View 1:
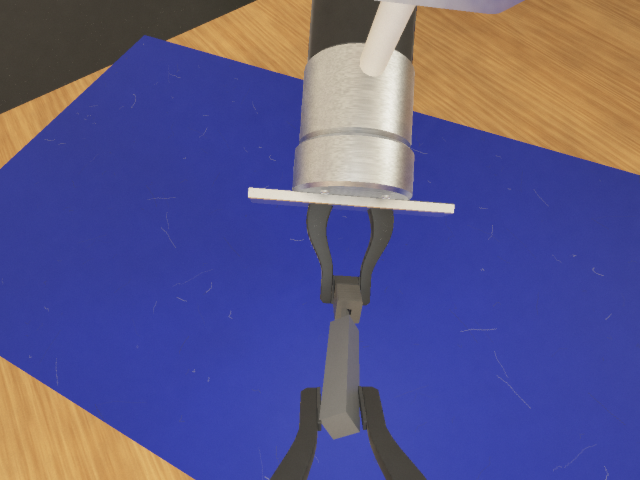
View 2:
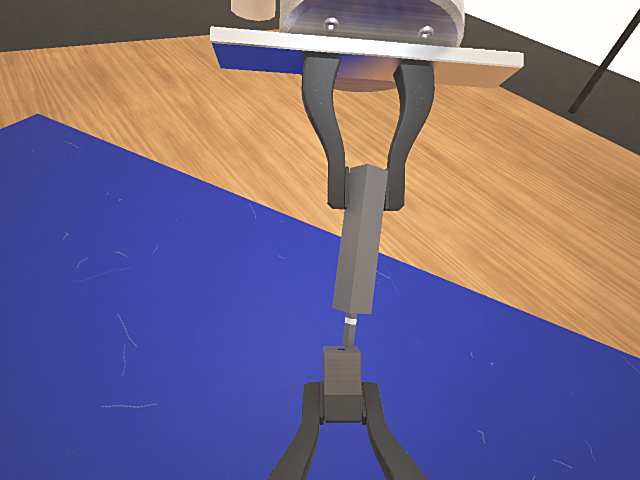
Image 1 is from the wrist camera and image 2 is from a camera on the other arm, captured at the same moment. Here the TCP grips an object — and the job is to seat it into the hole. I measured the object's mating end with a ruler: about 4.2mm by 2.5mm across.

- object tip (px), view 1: (345, 310)
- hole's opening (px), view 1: (348, 312)
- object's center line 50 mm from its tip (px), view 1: (341, 384)
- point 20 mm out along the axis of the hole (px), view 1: (352, 339)
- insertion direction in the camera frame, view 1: [-0.03, -0.48, 0.88]
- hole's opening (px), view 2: (341, 349)
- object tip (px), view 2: (347, 346)
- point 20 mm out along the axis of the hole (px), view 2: (340, 296)
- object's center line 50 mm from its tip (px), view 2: (363, 216)
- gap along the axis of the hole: 1.4 mm
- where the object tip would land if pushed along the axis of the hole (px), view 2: (347, 350)
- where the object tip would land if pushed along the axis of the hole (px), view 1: (345, 308)
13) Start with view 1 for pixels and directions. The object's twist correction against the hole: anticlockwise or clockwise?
The twist correction is clockwise.
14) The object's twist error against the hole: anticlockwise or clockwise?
The twist error is anticlockwise.
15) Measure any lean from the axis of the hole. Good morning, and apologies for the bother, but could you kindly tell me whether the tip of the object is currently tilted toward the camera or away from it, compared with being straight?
Away
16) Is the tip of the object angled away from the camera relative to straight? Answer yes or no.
yes
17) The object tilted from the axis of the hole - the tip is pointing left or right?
right
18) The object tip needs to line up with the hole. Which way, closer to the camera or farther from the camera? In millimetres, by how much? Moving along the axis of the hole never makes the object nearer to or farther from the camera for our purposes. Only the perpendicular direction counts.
farther, 2.7 mm
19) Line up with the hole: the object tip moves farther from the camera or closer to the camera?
farther
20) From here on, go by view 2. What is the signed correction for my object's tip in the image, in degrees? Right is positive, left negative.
8°
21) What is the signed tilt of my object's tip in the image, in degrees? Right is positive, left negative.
-8°
